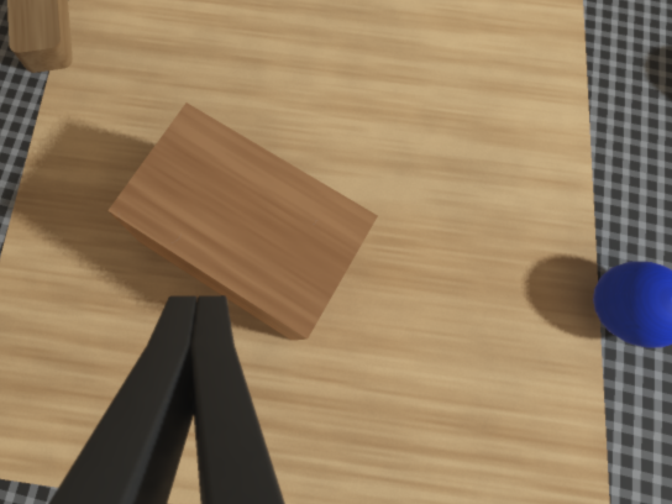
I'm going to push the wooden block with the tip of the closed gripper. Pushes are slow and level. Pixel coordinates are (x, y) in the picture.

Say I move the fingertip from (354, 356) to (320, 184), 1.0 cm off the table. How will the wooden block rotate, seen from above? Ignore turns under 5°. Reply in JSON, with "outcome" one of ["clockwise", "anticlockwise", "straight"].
{"outcome": "anticlockwise"}
